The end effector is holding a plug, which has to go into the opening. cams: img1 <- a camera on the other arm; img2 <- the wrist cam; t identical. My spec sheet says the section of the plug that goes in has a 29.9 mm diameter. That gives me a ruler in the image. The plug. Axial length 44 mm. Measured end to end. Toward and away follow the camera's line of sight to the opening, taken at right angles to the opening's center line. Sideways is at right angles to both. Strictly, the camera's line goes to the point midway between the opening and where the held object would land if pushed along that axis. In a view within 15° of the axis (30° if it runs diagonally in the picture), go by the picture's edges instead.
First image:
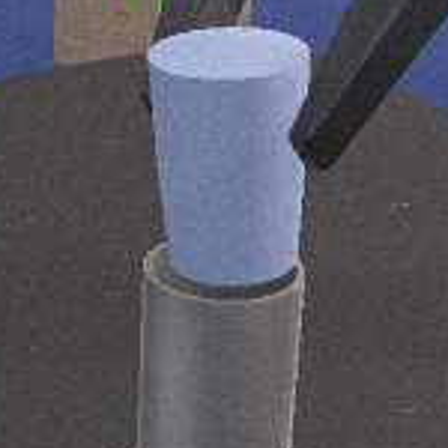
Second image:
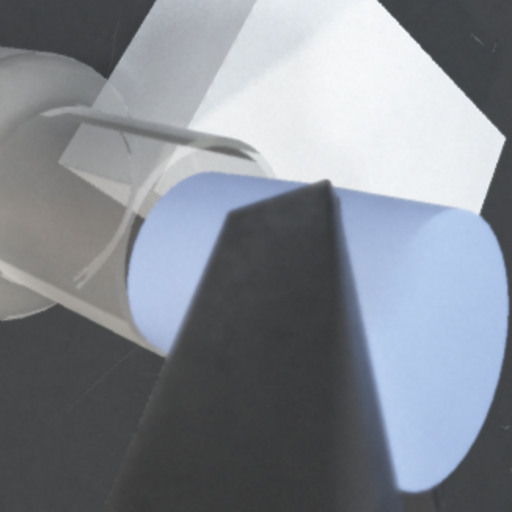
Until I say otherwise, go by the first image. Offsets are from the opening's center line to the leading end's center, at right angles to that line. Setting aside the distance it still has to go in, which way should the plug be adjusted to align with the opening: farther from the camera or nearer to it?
Nearer
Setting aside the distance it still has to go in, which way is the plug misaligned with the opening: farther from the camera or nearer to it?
Farther
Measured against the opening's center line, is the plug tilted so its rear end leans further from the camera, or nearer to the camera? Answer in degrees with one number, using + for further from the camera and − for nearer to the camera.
-1
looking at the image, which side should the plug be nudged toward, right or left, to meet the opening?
left
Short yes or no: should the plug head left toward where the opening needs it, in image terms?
Yes
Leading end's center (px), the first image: (233, 257)
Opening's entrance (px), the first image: (224, 267)
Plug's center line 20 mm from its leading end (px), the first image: (231, 167)
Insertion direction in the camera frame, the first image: [-0.03, 0.91, 0.41]
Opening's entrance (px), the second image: (208, 244)
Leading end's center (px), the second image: (197, 259)
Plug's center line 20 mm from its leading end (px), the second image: (294, 292)
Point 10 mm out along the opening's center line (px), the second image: (249, 259)
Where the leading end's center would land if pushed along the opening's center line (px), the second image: (192, 257)
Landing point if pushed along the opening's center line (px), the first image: (233, 262)
